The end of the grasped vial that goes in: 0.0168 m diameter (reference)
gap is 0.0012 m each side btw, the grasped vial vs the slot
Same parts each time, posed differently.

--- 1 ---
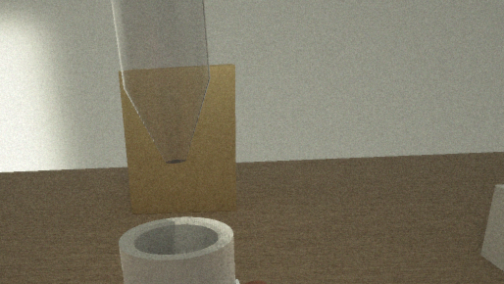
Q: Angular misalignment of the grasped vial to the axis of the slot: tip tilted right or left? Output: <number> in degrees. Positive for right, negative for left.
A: +1

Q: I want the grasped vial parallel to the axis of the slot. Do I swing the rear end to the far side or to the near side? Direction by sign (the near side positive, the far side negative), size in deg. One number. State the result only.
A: +2

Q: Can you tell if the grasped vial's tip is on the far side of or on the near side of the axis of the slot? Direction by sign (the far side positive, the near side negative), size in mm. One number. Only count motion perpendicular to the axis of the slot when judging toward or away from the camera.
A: -3.6
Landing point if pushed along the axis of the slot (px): (182, 241)

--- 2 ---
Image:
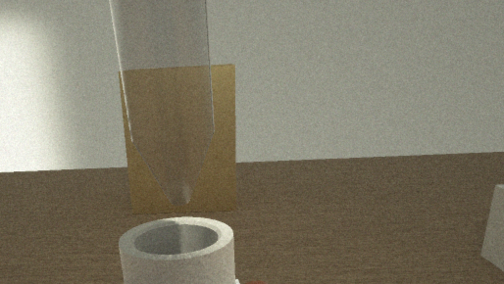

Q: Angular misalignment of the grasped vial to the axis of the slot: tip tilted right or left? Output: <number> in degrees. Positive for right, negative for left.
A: +1

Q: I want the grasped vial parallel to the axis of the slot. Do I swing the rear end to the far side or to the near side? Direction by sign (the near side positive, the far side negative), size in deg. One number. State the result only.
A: -9

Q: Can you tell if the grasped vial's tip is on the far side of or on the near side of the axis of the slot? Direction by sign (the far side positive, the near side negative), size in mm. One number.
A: -0.8
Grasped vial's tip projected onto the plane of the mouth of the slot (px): (182, 236)

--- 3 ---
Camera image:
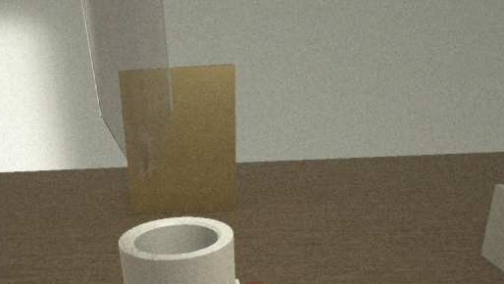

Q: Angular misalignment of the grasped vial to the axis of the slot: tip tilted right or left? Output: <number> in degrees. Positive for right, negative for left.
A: +1

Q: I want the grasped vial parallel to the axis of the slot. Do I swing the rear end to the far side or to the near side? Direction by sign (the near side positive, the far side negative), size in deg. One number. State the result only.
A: -4

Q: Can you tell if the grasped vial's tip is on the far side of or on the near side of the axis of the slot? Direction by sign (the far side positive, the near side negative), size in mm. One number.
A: +14.8
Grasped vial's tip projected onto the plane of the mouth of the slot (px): (149, 217)

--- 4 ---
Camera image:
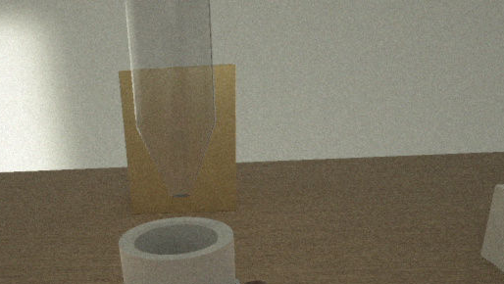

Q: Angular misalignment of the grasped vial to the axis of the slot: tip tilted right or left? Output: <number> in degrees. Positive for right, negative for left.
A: -1

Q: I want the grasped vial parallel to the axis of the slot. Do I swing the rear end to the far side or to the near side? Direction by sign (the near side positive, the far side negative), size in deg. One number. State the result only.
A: +8

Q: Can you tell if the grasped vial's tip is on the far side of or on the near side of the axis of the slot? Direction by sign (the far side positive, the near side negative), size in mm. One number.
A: +0.3
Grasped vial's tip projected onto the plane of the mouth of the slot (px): (184, 234)
